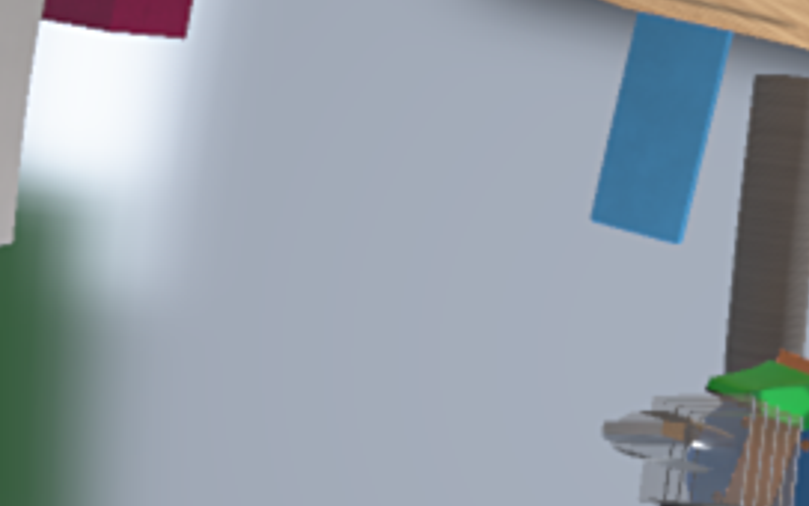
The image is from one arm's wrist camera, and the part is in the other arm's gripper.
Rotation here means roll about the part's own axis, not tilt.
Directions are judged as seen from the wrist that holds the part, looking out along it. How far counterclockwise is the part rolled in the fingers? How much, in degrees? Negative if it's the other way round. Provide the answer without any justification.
-17

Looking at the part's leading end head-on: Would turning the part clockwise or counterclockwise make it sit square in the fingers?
clockwise

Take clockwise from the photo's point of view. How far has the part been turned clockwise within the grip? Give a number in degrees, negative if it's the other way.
-17

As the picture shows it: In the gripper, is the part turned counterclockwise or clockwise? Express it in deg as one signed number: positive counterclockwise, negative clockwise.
+17
